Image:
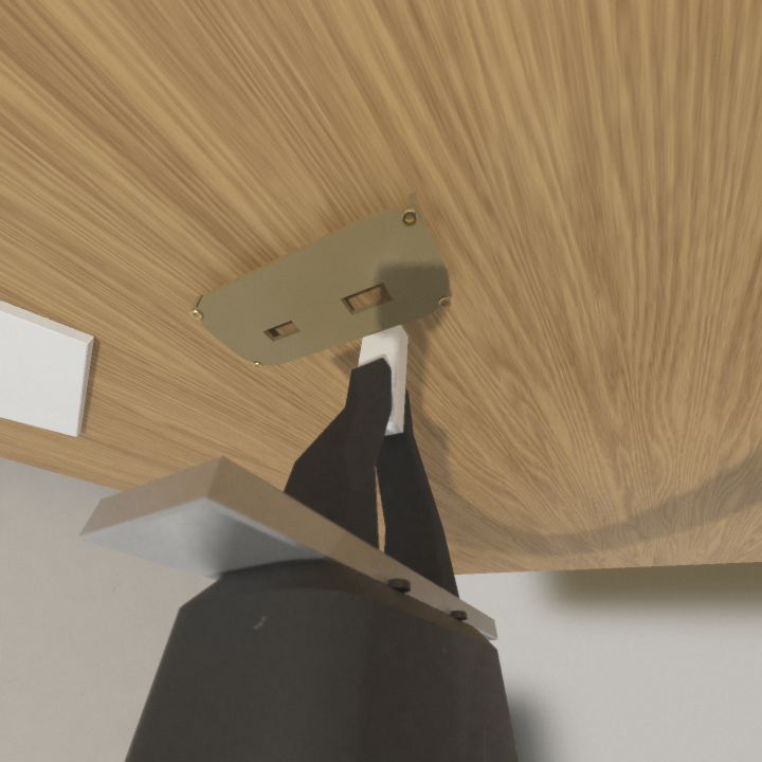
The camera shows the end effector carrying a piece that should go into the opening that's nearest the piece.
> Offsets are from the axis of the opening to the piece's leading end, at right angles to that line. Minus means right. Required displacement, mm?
9.6 mm
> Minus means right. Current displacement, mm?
-9.6 mm
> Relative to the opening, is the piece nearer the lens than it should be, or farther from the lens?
Farther
